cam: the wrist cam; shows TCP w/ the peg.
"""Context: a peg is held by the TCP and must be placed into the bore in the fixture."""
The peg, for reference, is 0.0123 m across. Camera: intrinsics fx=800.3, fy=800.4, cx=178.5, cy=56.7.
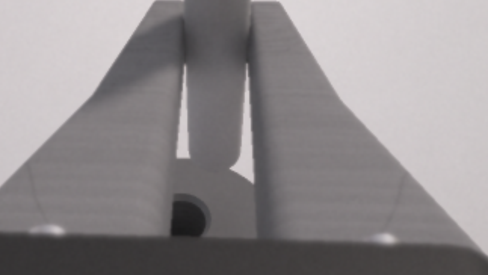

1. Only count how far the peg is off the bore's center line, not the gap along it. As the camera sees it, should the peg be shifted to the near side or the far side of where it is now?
the near side
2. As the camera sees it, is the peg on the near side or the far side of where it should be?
the far side
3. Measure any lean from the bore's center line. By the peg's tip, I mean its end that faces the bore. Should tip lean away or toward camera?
toward
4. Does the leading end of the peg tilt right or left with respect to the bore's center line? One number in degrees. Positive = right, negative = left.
-1
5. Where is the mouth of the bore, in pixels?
(179, 219)
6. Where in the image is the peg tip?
(214, 148)
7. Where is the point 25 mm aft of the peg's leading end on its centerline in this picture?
(215, 87)
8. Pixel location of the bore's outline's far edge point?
(178, 197)
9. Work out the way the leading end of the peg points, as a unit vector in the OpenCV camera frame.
[0.03, 0.60, 0.80]
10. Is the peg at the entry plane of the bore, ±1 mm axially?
No
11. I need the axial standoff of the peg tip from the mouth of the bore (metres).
0.0159
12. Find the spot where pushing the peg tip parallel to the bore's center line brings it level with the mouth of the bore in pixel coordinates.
(216, 189)
